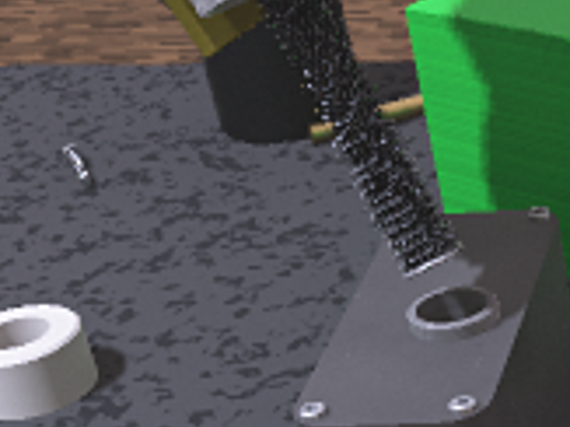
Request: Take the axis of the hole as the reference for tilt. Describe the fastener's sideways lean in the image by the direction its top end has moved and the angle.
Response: Left, 17°
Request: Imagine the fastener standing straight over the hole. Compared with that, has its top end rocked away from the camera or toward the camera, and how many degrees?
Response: Away from the camera, 19 degrees.
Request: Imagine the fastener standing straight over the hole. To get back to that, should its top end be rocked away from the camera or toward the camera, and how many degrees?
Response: Toward the camera, 19 degrees.
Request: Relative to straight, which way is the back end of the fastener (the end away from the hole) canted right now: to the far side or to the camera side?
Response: Far side
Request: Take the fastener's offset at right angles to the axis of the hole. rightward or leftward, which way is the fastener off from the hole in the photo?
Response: leftward
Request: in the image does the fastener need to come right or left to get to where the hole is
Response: right
